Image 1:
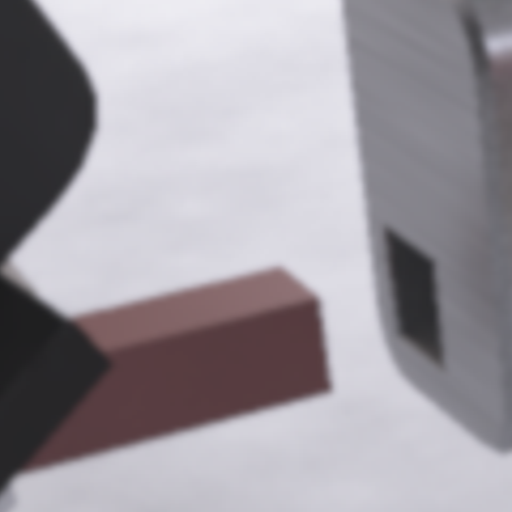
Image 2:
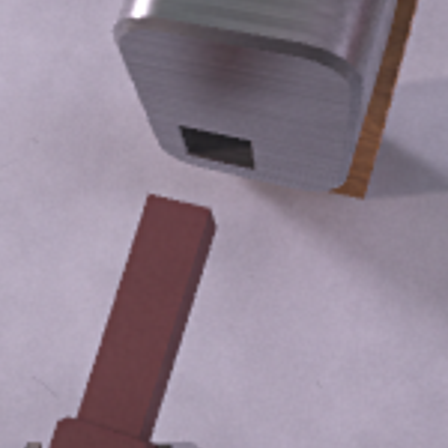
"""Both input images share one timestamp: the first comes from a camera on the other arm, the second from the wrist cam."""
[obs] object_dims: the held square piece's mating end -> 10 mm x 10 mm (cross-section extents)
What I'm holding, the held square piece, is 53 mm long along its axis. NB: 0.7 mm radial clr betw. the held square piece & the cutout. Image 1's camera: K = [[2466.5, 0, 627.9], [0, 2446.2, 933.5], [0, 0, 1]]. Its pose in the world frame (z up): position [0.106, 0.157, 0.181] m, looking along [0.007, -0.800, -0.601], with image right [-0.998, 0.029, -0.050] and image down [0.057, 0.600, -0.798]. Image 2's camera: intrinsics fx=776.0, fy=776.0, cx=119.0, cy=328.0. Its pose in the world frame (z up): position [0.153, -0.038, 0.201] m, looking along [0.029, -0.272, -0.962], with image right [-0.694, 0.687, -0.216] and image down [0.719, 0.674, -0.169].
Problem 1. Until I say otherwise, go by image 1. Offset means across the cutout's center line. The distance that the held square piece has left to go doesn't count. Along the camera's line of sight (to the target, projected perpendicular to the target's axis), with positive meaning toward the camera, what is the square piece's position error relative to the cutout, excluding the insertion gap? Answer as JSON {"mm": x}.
{"mm": -2.7}
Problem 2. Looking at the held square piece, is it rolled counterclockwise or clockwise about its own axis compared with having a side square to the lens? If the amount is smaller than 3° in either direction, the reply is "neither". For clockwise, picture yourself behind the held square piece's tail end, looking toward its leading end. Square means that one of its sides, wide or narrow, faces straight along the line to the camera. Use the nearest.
clockwise
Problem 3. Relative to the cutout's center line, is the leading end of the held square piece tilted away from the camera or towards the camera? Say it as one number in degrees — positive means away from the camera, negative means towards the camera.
0
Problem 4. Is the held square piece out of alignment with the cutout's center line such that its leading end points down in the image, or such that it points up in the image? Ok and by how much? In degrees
0°
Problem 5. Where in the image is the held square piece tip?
(307, 328)
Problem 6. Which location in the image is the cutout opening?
(414, 299)
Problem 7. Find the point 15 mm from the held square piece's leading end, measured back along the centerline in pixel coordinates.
(165, 364)
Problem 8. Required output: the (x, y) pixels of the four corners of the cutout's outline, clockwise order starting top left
(384, 227), (433, 262), (444, 371), (396, 334)
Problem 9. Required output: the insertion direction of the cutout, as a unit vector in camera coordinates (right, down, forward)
[0.87, -0.33, 0.36]
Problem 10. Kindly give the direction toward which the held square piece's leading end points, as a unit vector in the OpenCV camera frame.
[0.87, -0.33, 0.36]
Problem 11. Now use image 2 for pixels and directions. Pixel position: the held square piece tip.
(183, 211)
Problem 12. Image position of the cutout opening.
(216, 148)
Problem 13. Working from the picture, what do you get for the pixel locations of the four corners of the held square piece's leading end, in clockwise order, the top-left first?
(148, 193), (210, 208), (216, 227), (159, 213)
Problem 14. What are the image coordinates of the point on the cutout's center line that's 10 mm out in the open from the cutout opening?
(198, 207)
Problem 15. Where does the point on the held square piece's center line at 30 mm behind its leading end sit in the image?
(126, 390)
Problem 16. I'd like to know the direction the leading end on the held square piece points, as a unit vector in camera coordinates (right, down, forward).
[0.30, -0.95, 0.10]
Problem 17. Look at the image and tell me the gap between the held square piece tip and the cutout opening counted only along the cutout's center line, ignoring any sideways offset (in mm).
10.8 mm
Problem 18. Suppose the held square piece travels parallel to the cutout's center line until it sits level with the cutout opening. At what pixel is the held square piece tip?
(203, 148)
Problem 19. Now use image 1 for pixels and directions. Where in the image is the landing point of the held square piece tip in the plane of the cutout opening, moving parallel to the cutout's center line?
(405, 303)
